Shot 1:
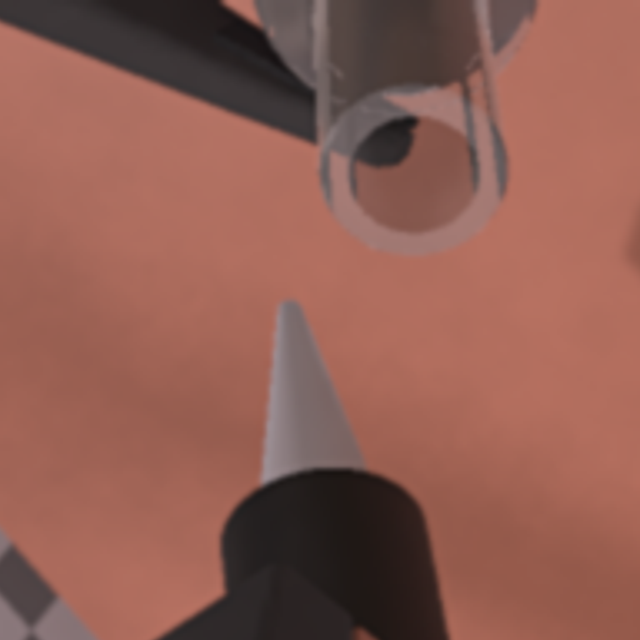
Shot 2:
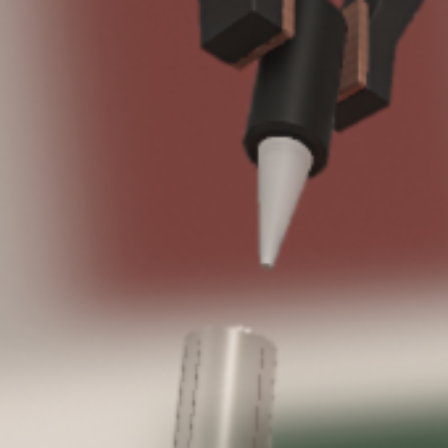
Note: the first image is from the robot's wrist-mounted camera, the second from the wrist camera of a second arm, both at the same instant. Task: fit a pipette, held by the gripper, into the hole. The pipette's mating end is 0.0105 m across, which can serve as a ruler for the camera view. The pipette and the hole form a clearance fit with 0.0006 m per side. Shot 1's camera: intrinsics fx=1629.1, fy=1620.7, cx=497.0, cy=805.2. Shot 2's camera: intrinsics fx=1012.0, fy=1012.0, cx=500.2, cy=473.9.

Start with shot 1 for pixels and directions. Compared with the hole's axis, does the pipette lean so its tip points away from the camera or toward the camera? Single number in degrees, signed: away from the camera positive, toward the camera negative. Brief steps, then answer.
Tip at [289, 309]
30 mm back along its center line: [329, 568]
If it were straight, that would be at [292, 553]
The difference has a component of 18.1 px away from the camera
At about 9.13 px/mm, that's 18.1 / 9.13 = 2.0 mm
Its tail end leans asin(2.0 / 30) = 4° that way, so its tip points toward the camera
Answer: -4

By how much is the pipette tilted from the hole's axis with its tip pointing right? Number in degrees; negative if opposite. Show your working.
Tip at [289, 309]
30 mm back along its center line: [329, 568]
If it were straight, that would be at [292, 553]
The difference has a component of 35.0 px right
At about 12.97 px/mm, that's 35.0 / 12.97 = 2.7 mm
Its tail end leans asin(2.7 / 30) = 5° that way, so its tip points left
Answer: -5

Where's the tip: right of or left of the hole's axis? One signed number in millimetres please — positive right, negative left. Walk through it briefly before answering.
Tip at [289, 309], hole at [414, 176]
Gap along the axis ≈ 11.0 mm
Pushed straight in, it lands at [289, 233]
Its miss has a component of 128.0 px left
Scale that way ≈ 11.09 px/mm
Offset = 128.0 / 11.09 = 11.5 mm
Answer: -11.5

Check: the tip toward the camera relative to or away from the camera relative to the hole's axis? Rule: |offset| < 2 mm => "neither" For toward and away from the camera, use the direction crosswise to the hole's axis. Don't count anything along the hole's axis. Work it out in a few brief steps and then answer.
Shot 1: tip at [289, 309], hole at [414, 176]
Shot 2: tip at [266, 266], hole at [231, 345]
Let g be the gap along the axis, d the offset away from shot 1's camera, and s the offset to the right in shot 1
s ≈ -11.5 mm
In shot 1 it looks 10.0 mm out along the axis: 0.54 g + 0.84 d + 0.06 s = 10.0
In shot 2 it looks 15.0 mm out along the axis: 0.91 g + 0.03 d - 0.42 s = 15.0
Solving: g = 11.0 mm, d = 5.7 mm
Answer: away

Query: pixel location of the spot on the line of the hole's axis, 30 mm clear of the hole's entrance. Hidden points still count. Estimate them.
[434, 397]

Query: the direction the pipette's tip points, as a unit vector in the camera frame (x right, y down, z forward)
[-0.17, -0.84, 0.52]

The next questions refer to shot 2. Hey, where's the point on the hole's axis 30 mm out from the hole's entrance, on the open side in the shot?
[244, 208]

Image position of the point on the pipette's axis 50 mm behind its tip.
[300, 64]

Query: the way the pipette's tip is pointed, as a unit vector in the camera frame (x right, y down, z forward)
[-0.05, 0.91, -0.41]

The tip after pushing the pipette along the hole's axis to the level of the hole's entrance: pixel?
[261, 321]

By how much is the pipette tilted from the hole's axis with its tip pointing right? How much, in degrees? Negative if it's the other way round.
-4

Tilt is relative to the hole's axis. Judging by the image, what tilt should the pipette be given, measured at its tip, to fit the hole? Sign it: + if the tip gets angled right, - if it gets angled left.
4°

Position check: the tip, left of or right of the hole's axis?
right

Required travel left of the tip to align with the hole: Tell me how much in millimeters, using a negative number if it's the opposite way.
+5.0
